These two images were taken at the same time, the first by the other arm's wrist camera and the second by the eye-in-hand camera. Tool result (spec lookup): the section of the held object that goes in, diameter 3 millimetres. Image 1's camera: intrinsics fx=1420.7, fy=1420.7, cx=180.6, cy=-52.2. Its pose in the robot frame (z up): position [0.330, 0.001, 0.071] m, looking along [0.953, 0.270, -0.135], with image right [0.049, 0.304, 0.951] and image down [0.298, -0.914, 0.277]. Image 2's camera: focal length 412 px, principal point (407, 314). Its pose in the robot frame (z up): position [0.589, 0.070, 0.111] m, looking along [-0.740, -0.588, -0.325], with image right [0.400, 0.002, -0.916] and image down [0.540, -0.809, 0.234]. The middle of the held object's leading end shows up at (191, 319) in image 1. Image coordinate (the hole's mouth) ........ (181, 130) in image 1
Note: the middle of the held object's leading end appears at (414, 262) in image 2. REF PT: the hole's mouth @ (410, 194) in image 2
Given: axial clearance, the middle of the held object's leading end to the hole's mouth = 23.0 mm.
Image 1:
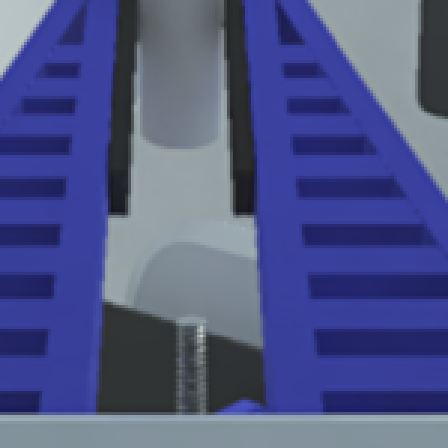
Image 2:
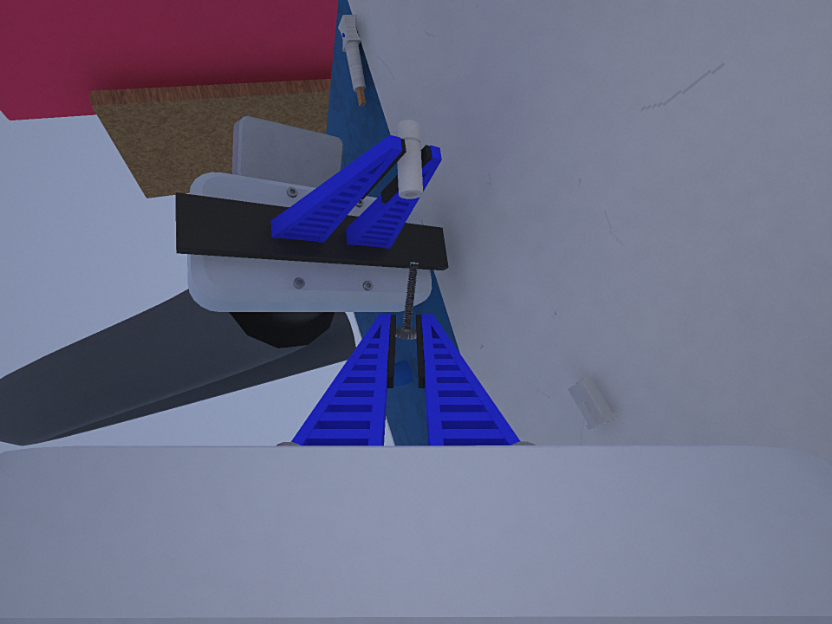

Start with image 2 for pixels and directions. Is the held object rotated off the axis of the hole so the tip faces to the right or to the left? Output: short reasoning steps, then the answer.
Tip at (414, 262)
20 mm back along its center line: (407, 323)
If it were straight, that would be at (417, 324)
The difference has a component of 10.2 px to the left
At about 3.1 px/mm, that's 10.2 / 3.1 = 3.3 mm
Its rear end leans asin(3.3 / 20) = 9° that way, so its tip points to the right
Final answer: Right

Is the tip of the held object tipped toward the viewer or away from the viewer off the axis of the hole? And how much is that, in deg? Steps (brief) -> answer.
If it were straight, the held object would be seen about 79° from end-on
It's seen about 93° from end-on
Its rear end leans 93 - 79 = 14° away from the viewer, so its tip points toward the viewer
Final answer: Toward, 14°

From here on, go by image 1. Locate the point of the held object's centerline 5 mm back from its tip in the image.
(191, 366)

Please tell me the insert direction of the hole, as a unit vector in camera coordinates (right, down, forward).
[0.00, -0.94, -0.35]

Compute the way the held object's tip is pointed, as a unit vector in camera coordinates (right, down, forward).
[0.00, -1.00, -0.05]

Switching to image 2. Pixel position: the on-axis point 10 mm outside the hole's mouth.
(412, 224)

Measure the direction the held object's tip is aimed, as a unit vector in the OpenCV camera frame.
[0.11, -0.98, -0.18]

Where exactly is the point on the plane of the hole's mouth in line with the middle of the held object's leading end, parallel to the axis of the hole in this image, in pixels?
(410, 192)

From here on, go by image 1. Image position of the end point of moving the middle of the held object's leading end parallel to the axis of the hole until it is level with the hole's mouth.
(192, 122)

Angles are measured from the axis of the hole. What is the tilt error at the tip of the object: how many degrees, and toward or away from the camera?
17° away from the camera
